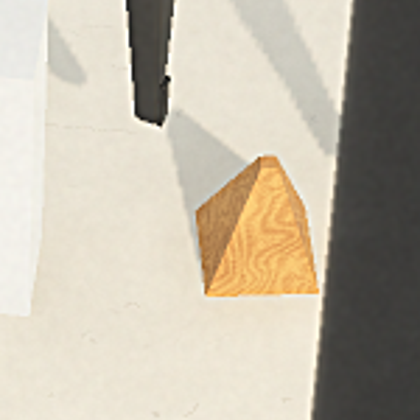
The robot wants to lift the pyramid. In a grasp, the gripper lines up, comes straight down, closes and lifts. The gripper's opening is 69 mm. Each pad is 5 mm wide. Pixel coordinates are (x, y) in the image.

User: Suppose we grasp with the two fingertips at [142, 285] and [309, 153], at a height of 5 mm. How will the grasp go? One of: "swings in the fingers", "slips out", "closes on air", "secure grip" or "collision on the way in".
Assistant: slips out
